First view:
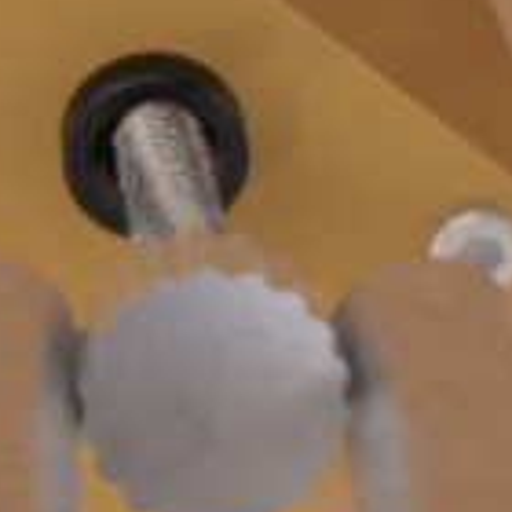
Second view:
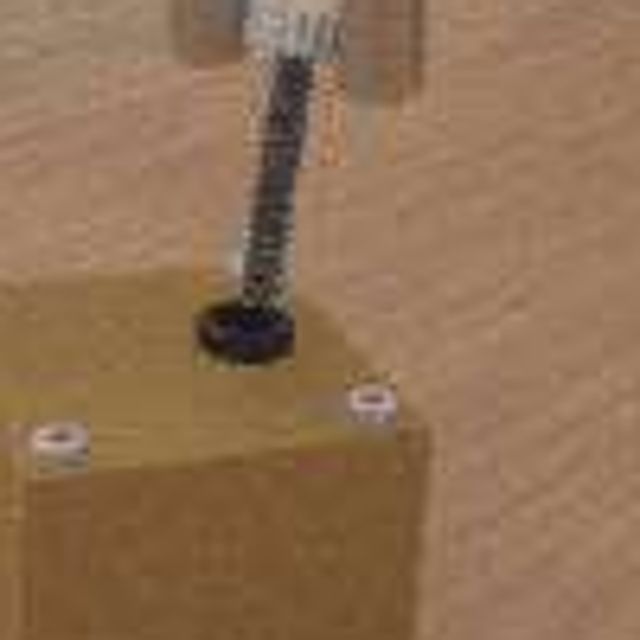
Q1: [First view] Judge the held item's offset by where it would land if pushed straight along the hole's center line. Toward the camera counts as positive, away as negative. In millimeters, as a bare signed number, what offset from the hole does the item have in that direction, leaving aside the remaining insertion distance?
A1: 2.4
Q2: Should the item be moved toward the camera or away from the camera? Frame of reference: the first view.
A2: away from the camera
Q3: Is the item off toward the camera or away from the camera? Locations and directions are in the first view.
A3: toward the camera
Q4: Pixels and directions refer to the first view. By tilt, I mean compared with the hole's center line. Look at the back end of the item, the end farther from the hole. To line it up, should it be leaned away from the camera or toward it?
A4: Away
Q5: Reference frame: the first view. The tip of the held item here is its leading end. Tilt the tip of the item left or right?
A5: Right
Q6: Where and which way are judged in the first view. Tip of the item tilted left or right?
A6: Left
